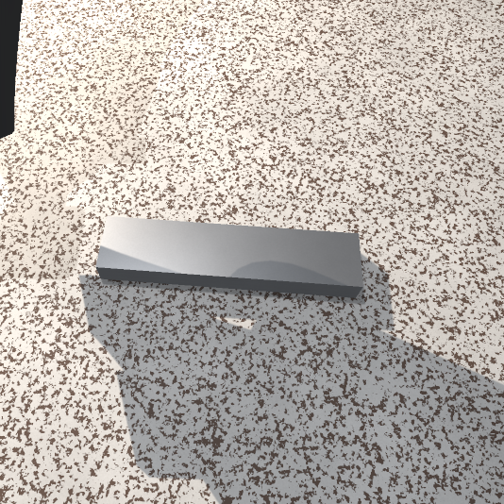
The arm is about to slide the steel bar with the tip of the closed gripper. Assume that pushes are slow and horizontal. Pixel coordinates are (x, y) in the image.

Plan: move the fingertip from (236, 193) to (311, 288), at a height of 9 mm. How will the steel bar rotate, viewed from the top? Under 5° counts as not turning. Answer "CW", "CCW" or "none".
CW
